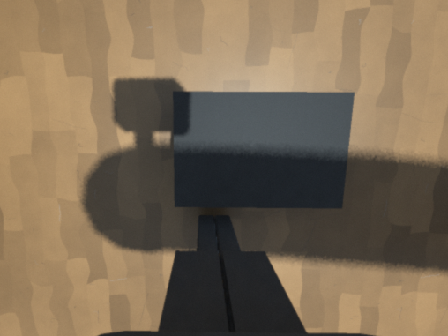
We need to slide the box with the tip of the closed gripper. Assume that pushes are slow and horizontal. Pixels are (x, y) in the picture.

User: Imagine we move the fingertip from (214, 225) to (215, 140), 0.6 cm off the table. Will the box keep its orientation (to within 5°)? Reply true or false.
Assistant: false
